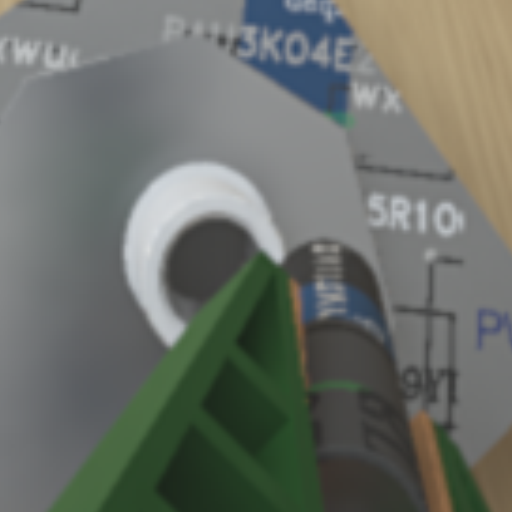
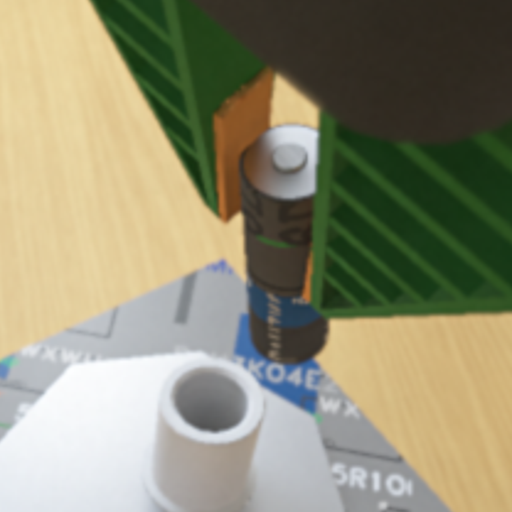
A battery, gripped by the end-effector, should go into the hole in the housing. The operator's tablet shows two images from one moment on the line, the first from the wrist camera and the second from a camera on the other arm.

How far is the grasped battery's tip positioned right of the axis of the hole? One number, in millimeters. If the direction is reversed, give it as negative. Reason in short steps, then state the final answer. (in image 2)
Leading end at [289, 331], hole at [212, 399]
Gap along the axis ≈ 22.7 mm
Pushed straight in, it lands at [270, 402]
Its miss has a component of 57.6 px right
Scale that way ≈ 5.11 px/mm
Offset = 57.6 / 5.11 = 11.3 mm
Final answer: 11.3
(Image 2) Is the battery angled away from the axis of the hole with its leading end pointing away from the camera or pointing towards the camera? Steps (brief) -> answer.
If it were straight, the battery would be seen about 40° from end-on
It's seen about 29° from end-on
Its tail end leans 40 - 29 = 11° towards the camera, so its leading end points away from the camera
Final answer: away
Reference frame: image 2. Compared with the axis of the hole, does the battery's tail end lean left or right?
left
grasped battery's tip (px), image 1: [324, 301]
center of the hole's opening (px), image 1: [216, 276]
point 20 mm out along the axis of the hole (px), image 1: [230, 305]
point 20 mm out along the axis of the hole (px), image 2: [223, 338]
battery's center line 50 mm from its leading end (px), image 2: [289, 161]
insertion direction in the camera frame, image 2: [-0.01, 0.61, 0.79]
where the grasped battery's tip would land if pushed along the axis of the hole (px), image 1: [295, 269]
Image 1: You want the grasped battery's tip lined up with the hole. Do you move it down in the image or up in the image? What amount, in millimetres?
down, 0.6 mm
